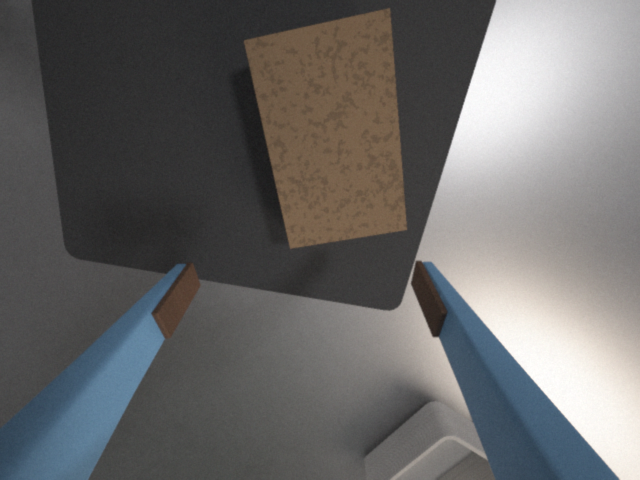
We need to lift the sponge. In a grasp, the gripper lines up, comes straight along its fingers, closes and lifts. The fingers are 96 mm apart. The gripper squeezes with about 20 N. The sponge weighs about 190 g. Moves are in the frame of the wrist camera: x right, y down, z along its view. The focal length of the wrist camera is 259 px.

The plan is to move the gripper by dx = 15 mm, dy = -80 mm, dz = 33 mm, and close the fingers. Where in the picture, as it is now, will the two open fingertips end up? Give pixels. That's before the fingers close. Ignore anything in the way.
(249, 127) and (418, 124)

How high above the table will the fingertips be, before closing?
18 mm

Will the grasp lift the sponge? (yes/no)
yes

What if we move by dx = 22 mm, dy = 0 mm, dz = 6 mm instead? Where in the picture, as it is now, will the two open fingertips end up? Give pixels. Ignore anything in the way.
(249, 272) and (455, 270)

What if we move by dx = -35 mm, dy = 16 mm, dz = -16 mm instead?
(86, 320) and (335, 318)

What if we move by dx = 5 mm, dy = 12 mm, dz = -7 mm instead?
(201, 304) and (429, 303)

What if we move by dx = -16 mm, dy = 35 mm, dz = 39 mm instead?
(202, 324) and (362, 323)

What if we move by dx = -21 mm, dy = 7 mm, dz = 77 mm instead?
(218, 270) and (347, 269)

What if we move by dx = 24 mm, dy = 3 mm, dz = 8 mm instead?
(255, 278) and (457, 276)

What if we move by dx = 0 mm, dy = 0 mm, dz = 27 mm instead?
(220, 267) and (395, 266)
